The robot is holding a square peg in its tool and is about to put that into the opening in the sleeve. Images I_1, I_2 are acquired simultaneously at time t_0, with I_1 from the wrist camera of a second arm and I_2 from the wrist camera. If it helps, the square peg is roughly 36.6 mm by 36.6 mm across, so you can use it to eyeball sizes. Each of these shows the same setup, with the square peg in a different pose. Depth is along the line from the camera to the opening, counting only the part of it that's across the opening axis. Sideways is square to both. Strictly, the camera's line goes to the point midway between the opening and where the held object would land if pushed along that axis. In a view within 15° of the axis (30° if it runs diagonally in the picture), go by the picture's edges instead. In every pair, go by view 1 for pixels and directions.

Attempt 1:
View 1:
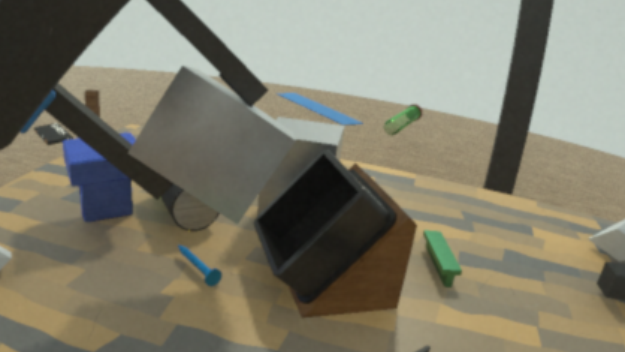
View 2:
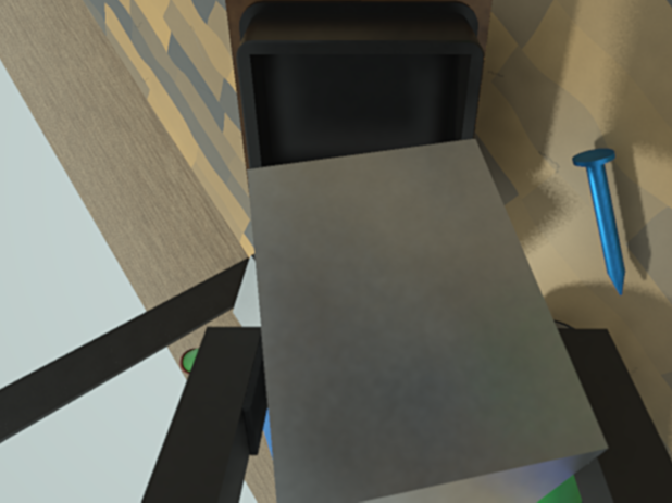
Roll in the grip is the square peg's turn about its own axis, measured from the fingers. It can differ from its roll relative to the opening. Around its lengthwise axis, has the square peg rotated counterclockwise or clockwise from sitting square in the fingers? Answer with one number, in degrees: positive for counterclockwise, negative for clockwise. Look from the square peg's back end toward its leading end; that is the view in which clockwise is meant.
-2
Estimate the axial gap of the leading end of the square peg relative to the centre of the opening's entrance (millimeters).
19.8 mm

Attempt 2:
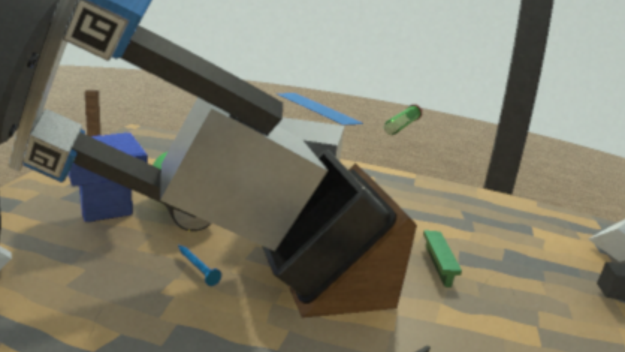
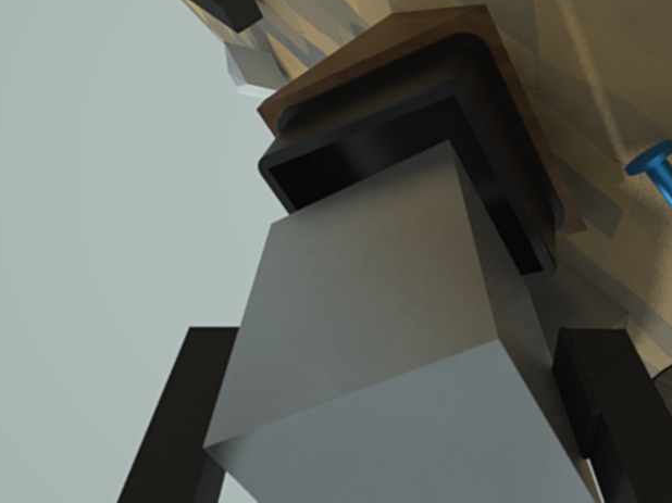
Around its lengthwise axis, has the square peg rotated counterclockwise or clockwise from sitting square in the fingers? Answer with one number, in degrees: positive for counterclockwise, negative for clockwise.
+28
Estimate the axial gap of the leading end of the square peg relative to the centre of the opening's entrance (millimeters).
7.5 mm

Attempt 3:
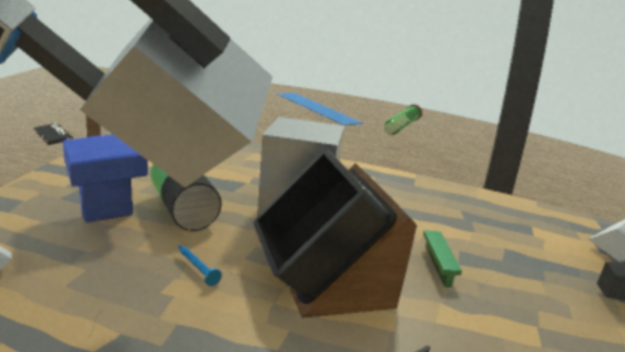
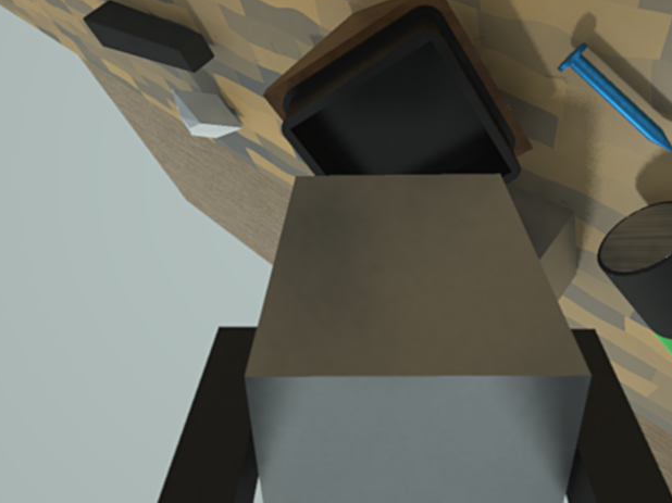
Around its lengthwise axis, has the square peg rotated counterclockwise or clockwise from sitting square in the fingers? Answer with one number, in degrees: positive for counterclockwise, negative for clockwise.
0
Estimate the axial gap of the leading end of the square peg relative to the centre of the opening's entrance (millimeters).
43.9 mm
